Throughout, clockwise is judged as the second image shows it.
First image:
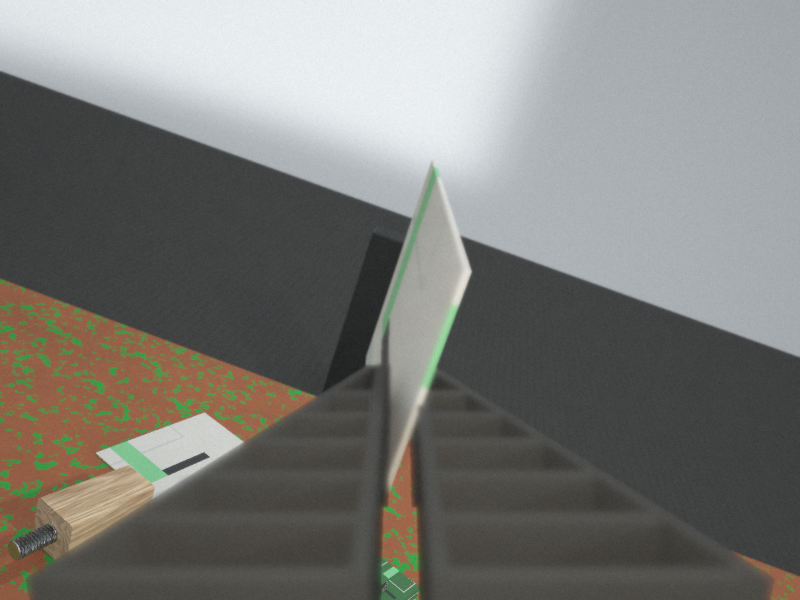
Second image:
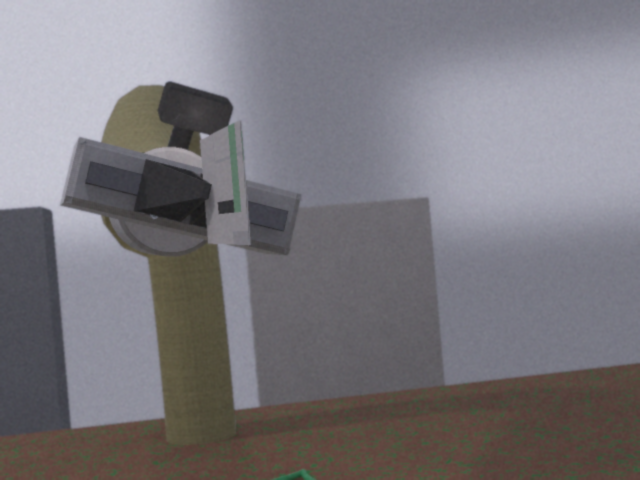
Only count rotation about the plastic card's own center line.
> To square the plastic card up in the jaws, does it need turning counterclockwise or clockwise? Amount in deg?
18° clockwise
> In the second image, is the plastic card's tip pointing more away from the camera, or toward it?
Toward
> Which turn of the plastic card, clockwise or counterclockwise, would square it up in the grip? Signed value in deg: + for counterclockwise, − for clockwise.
-18
